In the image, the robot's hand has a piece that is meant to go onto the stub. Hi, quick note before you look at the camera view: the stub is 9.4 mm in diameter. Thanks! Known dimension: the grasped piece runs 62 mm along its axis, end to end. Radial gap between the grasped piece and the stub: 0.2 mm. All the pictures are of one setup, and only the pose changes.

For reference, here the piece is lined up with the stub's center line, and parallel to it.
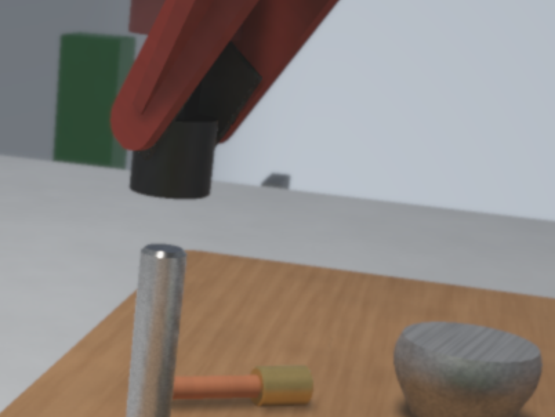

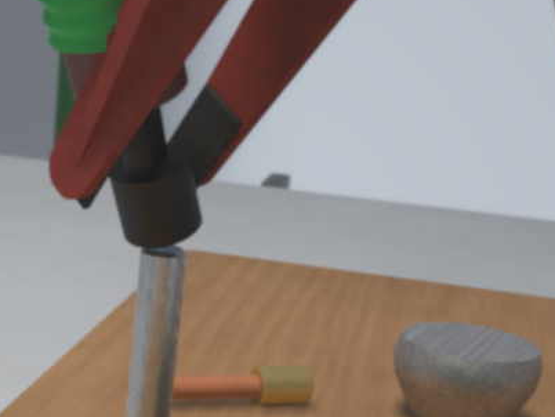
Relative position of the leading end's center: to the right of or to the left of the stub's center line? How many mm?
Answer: left, 1 mm
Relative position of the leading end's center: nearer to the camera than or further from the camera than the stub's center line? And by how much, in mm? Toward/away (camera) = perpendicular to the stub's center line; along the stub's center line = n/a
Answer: further, 2 mm
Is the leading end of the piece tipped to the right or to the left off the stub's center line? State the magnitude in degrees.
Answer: right, 16°
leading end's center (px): (163, 227)
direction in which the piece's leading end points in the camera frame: [0.24, 0.78, 0.58]

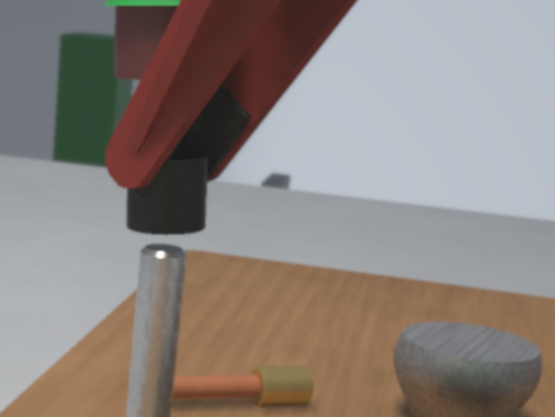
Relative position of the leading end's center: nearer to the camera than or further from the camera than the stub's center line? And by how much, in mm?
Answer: further, 4 mm
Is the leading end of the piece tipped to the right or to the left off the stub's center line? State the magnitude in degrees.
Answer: right, 4°
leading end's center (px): (165, 227)
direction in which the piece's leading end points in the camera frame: [0.00, 0.95, 0.31]

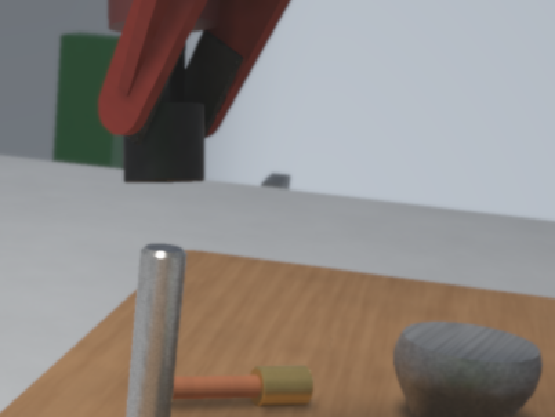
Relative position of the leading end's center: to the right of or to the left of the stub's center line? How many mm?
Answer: left, 1 mm
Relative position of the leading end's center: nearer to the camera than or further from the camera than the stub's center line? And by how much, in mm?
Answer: further, 1 mm
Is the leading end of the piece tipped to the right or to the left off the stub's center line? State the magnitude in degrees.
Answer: right, 6°
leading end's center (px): (163, 181)
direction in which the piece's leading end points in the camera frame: [0.02, 0.99, 0.14]

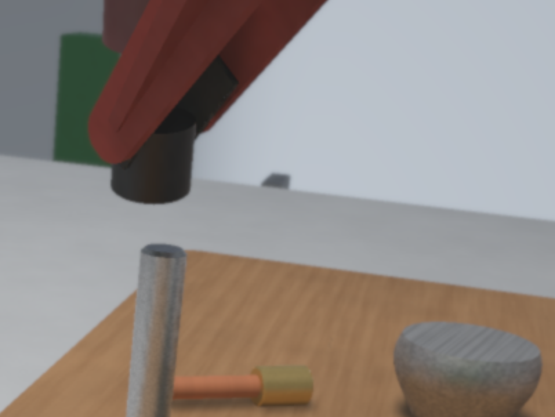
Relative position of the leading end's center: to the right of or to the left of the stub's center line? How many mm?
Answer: left, 4 mm
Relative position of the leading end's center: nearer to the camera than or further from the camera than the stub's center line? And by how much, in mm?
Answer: further, 3 mm
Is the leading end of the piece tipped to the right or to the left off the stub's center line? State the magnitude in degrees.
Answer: right, 1°
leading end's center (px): (150, 188)
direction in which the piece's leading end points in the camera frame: [-0.02, 0.83, 0.56]

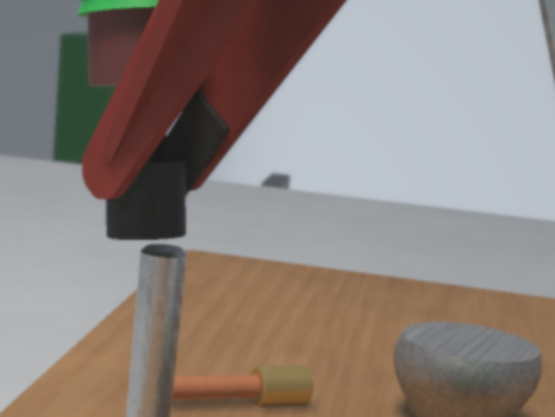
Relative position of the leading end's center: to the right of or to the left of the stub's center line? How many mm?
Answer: left, 4 mm
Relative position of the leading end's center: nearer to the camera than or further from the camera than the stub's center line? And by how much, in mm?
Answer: further, 1 mm
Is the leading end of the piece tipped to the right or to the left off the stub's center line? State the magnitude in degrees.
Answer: right, 6°
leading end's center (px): (146, 236)
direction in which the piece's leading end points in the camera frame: [0.03, 0.98, 0.22]
